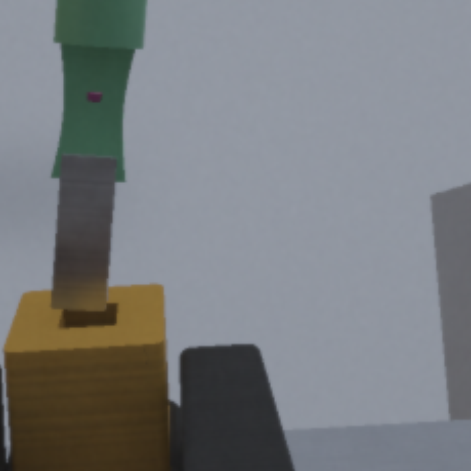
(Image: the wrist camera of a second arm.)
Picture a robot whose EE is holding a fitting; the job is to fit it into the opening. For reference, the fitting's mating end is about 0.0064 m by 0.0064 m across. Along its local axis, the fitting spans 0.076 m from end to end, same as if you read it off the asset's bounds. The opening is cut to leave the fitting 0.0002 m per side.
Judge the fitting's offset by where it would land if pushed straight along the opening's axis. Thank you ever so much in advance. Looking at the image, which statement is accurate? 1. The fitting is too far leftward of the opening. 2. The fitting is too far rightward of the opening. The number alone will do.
1

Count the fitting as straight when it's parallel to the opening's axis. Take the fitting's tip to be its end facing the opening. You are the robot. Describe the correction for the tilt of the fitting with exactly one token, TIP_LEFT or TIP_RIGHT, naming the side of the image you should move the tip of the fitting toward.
TIP_RIGHT

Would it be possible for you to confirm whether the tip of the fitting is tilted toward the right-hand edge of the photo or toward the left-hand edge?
It is tilted toward the left-hand edge.

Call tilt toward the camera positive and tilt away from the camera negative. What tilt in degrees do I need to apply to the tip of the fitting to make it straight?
-5°
